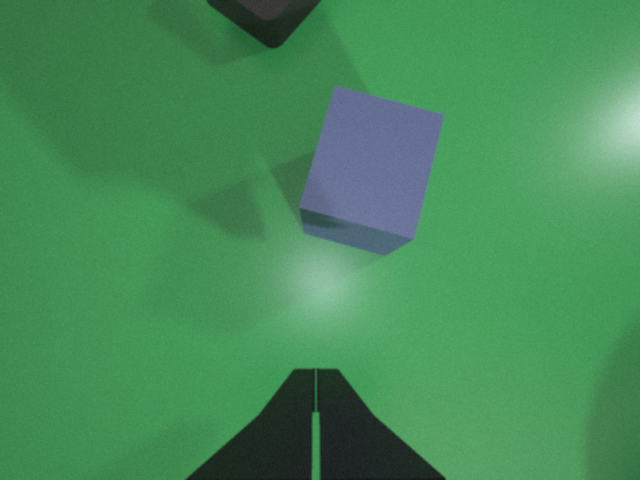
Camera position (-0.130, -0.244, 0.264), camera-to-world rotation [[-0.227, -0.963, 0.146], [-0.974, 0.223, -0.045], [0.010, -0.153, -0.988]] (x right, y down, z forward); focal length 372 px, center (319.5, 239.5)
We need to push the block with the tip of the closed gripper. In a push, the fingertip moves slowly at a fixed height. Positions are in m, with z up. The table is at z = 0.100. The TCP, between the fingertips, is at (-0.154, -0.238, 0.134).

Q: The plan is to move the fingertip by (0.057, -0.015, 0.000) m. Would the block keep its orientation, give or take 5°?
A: No

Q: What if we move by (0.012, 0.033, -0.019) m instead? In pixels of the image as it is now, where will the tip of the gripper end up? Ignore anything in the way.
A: (224, 352)

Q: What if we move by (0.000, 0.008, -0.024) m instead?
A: (297, 365)
